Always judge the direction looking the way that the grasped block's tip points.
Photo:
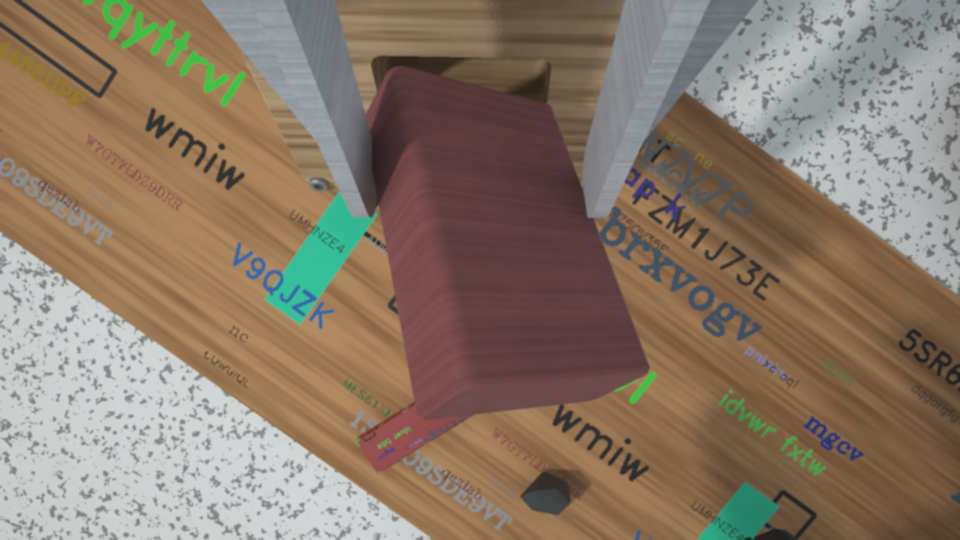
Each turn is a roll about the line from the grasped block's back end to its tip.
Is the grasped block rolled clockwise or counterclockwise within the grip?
Clockwise
